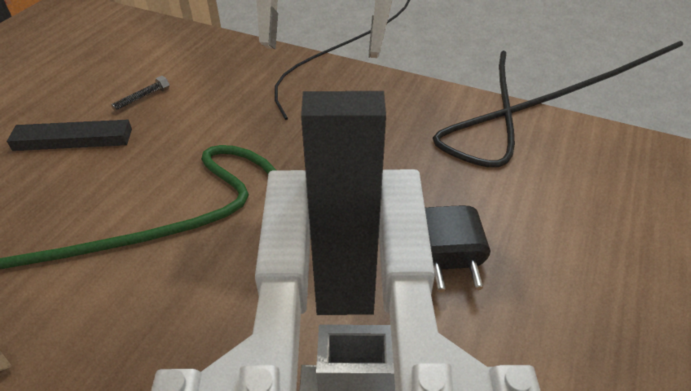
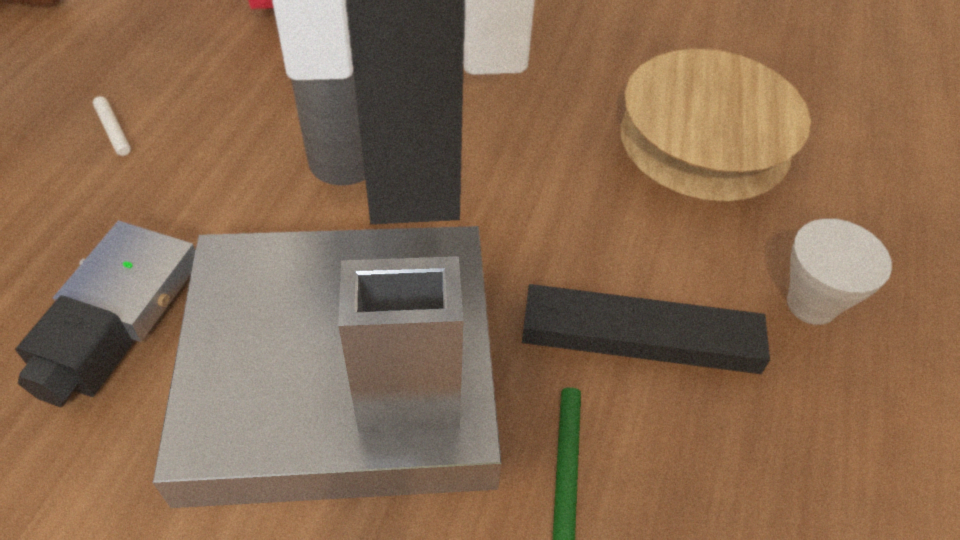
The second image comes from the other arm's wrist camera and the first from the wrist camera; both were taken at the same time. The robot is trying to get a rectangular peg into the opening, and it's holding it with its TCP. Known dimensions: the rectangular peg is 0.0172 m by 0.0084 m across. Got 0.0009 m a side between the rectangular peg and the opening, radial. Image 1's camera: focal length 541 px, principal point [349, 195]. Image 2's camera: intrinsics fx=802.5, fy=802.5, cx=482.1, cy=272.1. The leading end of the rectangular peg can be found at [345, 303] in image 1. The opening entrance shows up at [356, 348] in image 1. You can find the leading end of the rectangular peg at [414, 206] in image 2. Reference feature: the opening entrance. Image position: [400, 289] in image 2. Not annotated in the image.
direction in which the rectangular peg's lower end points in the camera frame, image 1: [0.00, 0.70, 0.72]
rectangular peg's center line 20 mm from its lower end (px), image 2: [411, 128]
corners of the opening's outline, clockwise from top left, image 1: [329, 334], [384, 334], [385, 362], [328, 361]
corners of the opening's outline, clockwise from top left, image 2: [357, 273], [442, 270], [444, 307], [356, 310]
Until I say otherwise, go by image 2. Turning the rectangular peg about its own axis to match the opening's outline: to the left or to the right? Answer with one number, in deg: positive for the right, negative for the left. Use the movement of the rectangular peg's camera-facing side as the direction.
-1
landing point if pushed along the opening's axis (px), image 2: [418, 289]
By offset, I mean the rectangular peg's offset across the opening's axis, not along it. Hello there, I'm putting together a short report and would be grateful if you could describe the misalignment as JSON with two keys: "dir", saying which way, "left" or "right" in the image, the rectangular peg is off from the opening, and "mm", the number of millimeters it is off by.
{"dir": "right", "mm": 3.8}
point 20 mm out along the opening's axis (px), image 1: [357, 316]
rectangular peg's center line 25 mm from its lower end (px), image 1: [344, 251]
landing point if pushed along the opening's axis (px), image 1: [345, 347]
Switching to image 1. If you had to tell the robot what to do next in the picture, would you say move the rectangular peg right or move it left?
I'd say move it right.
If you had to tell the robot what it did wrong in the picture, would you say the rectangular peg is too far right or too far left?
I'd say it's too far left.
